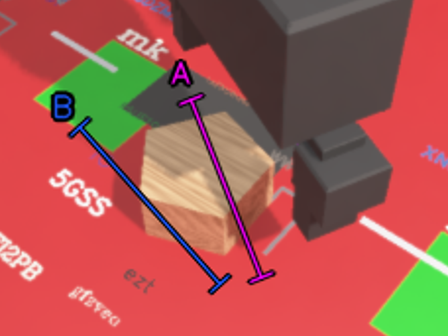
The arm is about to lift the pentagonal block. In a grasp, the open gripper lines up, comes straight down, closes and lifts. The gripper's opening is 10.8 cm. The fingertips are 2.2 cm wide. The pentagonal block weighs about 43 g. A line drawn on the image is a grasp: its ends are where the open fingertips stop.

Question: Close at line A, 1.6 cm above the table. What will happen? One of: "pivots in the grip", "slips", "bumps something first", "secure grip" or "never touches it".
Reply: secure grip
